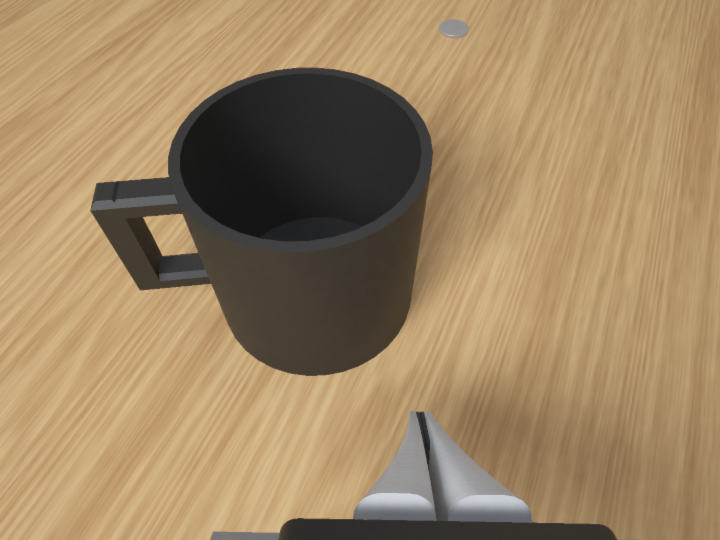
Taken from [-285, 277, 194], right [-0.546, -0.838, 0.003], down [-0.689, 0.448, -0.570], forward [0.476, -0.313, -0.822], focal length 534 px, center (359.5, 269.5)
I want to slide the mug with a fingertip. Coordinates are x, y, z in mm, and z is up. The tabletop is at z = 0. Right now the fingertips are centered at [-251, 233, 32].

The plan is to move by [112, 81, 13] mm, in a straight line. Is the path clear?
Yes.

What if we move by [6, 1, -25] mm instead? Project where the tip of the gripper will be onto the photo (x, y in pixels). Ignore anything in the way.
[400, 441]
